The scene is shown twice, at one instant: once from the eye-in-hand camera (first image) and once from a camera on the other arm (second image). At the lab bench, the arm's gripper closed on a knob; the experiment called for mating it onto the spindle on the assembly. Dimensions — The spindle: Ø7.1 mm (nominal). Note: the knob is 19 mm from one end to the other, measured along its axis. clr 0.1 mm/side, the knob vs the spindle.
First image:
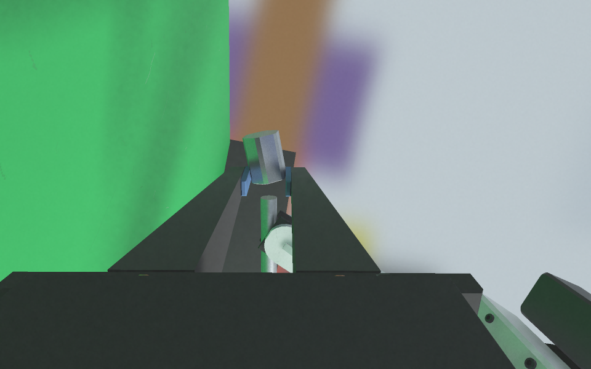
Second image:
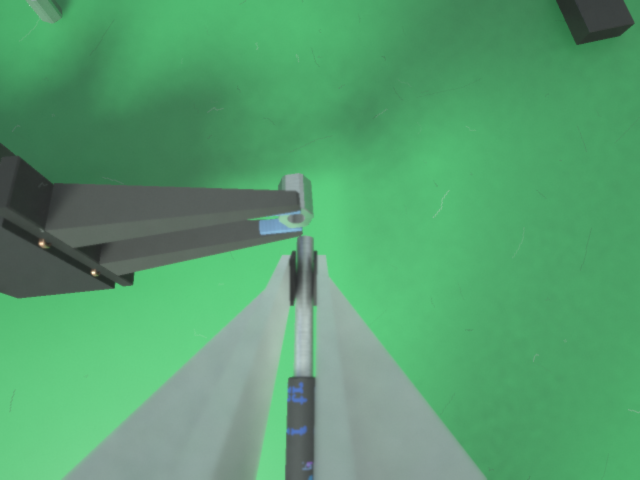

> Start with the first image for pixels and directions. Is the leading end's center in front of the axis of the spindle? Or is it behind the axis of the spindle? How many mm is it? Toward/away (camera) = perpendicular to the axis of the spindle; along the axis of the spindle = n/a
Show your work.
The first image: leading end at (269, 178), spindle at (268, 197)
The second image: leading end at (296, 218), spindle at (305, 239)
Let g be the gap along the axis, d the offset away from the first image's camera, and s the offset to the right in the first image
s ≈ 0.3 mm
In the first image it looks 7.8 mm out along the axis: 0.96 g + 0.27 d = 7.8
In the second image it looks -4.0 mm across the axis (right is positive): 1.0 d + 0.01 s = -4.0
Solving: g = 9.3 mm, d = -4.0 mm
Answer: 4.0 mm in front
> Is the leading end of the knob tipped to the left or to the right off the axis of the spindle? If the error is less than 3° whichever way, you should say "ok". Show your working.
Leading end at (269, 178)
10 mm back along its center line: (264, 155)
If it were straight, that would be at (269, 155)
The difference has a component of 4.6 px to the left
At about 2.44 px/mm, that's 4.6 / 2.44 = 1.9 mm
Its rear end leans asin(1.9 / 10) = 11° that way, so its leading end points to the right
Answer: Right
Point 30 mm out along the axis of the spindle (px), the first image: (268, 127)
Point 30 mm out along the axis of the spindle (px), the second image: (306, 177)
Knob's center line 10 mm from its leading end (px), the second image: (295, 200)
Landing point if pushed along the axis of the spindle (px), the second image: (295, 238)
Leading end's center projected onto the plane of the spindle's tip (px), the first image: (269, 200)
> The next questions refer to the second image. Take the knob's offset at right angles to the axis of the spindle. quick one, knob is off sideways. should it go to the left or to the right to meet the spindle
to the right
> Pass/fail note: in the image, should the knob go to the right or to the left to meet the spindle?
To the right
